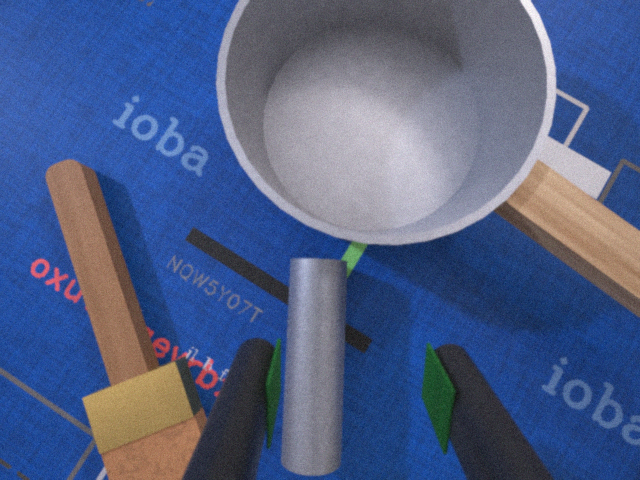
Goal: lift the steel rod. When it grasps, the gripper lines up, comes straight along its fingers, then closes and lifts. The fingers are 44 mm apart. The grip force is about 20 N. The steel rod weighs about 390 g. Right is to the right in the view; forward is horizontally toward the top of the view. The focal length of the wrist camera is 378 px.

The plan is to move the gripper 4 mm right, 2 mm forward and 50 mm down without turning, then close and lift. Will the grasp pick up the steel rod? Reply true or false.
false

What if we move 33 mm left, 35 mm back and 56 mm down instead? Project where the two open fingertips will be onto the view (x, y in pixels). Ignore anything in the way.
[220, 419] and [319, 422]
